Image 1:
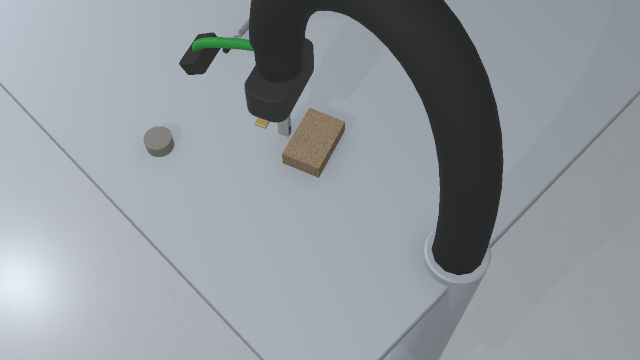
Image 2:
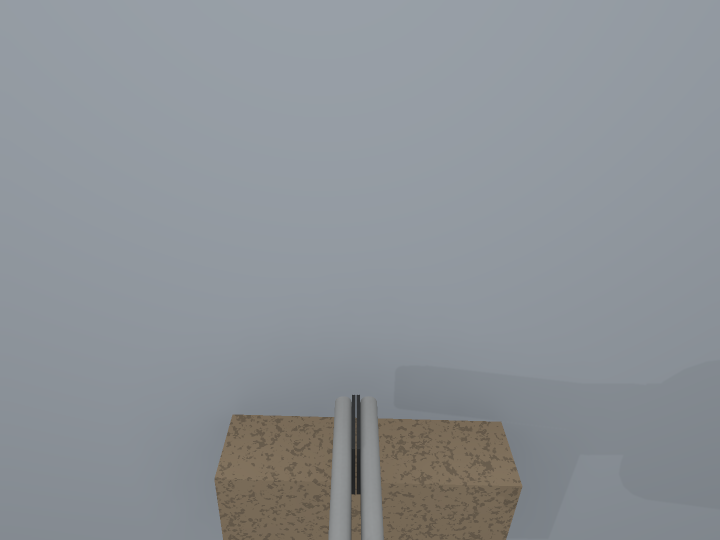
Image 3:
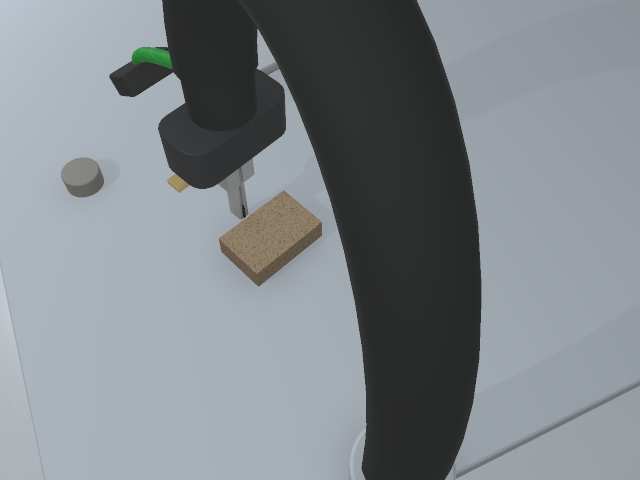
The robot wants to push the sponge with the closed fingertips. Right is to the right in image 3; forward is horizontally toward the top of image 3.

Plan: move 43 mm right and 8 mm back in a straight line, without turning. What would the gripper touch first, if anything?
The sponge
